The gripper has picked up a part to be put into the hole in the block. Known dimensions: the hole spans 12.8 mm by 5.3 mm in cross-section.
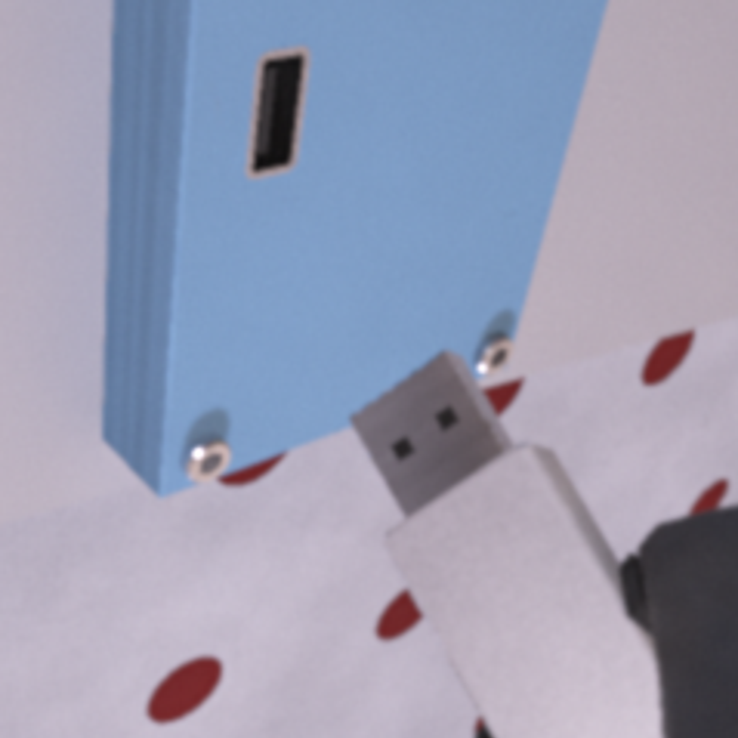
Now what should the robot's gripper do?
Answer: Tilt the part's tail end 18 deg up in the image and 13 deg towards the camera, pivoting on its tip. Roll it 37 deg counterclockwise, as seen from its tail end. Shift the part 12.2 mm up in the image and 0.7 mm away from the camera. Then slide it straight in.

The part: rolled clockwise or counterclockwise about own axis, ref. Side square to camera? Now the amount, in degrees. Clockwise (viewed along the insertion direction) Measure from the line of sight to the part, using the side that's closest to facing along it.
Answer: Counterclockwise, 16 deg
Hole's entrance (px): (277, 114)
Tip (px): (404, 385)
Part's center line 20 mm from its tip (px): (506, 562)
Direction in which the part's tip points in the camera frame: [-0.50, -0.86, 0.09]
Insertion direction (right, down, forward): [-0.68, -0.64, 0.36]
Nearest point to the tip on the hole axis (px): (488, 290)
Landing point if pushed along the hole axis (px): (201, 202)
